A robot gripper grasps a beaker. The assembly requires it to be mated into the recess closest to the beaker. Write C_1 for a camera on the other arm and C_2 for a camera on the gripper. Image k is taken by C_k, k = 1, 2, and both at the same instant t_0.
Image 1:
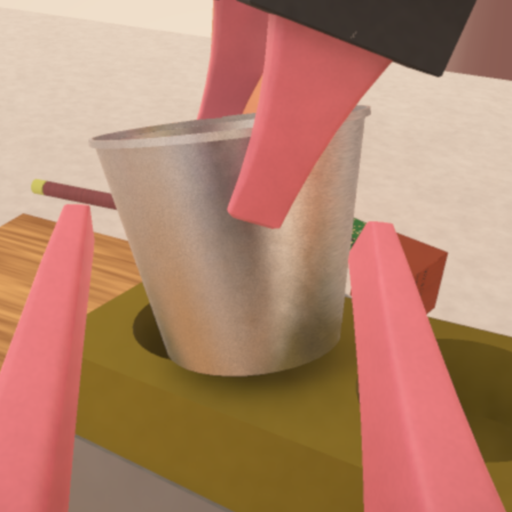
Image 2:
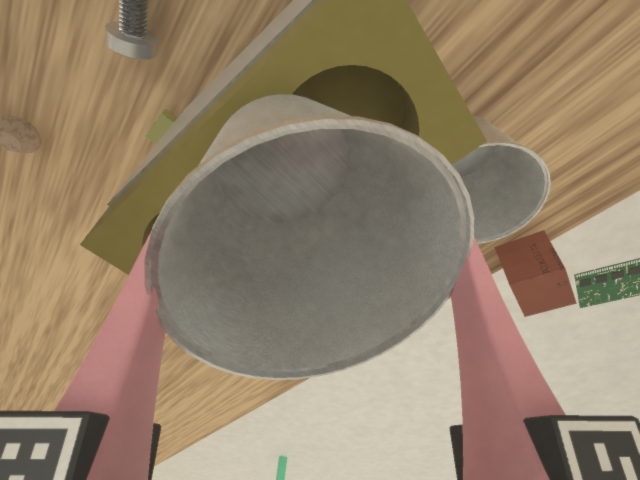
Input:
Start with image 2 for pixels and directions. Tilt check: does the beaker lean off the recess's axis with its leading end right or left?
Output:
left
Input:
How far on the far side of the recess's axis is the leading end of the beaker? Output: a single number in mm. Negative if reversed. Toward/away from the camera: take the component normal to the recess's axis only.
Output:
5.0
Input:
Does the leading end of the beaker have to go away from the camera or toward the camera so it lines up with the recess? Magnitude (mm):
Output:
toward, 5.0 mm
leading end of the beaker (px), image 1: (253, 338)
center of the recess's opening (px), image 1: (213, 318)
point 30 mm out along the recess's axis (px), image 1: (206, 238)
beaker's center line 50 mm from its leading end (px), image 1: (235, 179)
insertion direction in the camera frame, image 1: [0.07, 0.92, 0.38]
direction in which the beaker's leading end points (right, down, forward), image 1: [0.11, 0.97, 0.22]
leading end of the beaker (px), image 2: (283, 165)
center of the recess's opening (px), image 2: (347, 142)
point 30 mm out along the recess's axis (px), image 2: (357, 178)
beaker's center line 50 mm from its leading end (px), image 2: (308, 241)
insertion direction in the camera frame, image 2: [-0.05, -0.60, 0.80]
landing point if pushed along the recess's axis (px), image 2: (284, 160)
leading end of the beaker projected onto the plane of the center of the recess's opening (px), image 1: (254, 351)
